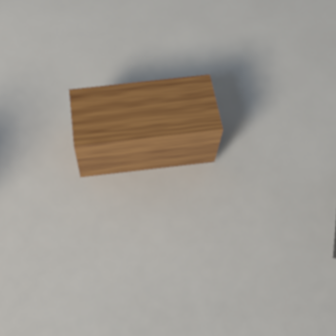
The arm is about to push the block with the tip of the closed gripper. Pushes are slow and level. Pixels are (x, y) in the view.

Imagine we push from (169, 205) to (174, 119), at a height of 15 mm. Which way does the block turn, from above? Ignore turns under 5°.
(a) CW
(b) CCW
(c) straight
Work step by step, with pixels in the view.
In the view, it goes mostly up.
The center of mass is at (143, 126).
The push's line passes right of the center of mass.
Pushing up, right of the center of mass, turns it counterclockwise.
Answer: b
